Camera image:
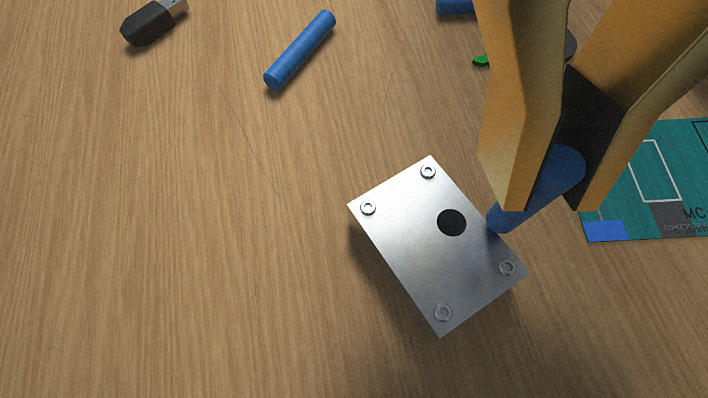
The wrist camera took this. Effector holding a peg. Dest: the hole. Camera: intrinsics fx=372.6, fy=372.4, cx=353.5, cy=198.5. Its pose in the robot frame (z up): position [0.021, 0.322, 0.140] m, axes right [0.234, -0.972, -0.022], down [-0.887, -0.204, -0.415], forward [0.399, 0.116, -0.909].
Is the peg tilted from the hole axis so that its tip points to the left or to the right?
Right
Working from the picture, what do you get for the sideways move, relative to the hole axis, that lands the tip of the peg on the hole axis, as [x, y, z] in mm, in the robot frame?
[-3.1, 15.3, 0.0]
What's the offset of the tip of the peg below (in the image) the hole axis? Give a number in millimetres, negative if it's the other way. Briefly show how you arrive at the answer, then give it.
Tip at (500, 220), hole at (451, 222)
Gap along the axis ≈ 3.1 mm
Pushed straight in, it lands at (497, 223)
Its miss has a component of 1.4 px toward the bottom of the picture
Scale that way ≈ 2.74 px/mm
Offset = 1.4 / 2.74 = 0.5 mm
So: +0.5
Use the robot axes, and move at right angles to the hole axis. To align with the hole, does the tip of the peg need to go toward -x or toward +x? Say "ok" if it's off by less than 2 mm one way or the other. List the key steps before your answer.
Move to the right ≈ -15.6 mm, along [0.23, -0.97, 0.00]
Move toward the bottom of the picture ≈ -0.5 mm, along [-0.97, -0.23, 0.00]
x: -15.6 × 0.23 + -0.5 × -0.97 = -3.1 mm
So: -x
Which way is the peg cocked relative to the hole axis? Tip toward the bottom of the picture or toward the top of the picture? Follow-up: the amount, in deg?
7° up
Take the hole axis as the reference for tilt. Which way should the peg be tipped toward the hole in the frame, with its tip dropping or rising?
dropping
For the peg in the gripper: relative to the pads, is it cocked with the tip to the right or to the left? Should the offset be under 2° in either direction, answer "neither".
Right
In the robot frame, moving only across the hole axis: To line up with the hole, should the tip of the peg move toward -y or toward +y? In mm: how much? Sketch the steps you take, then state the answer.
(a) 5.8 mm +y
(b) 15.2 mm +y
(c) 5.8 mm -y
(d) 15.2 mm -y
Move to the right ≈ -15.6 mm, along [0.23, -0.97, 0.00]
Move toward the bottom of the picture ≈ -0.5 mm, along [-0.97, -0.23, 0.00]
y: -15.6 × -0.97 + -0.5 × -0.23 = 15.2 mm
So: b
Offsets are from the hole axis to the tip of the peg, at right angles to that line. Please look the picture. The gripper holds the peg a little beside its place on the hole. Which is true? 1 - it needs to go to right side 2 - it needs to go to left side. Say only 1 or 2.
2
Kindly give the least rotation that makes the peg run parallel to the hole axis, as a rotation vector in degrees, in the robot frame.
[3, 8, 0]
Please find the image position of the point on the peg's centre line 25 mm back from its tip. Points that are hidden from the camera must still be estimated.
(523, 198)
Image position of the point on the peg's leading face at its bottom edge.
(501, 231)
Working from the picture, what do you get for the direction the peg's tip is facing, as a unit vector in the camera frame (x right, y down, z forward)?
[0.11, 0.29, 0.95]
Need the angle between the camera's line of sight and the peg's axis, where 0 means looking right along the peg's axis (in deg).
20
